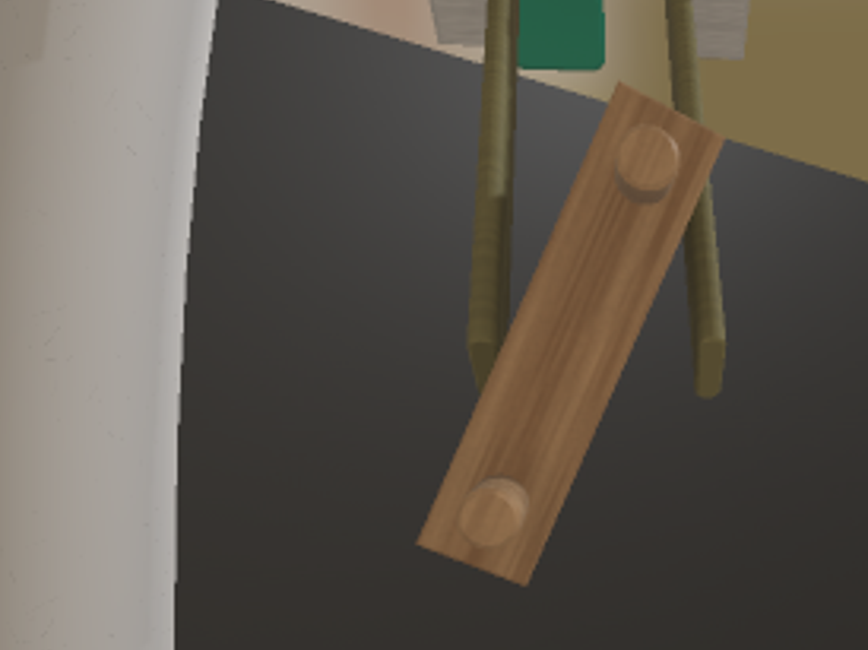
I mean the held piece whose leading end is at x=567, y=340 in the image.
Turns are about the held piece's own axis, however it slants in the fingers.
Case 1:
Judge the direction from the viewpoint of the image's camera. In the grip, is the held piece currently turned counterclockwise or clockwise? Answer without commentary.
clockwise
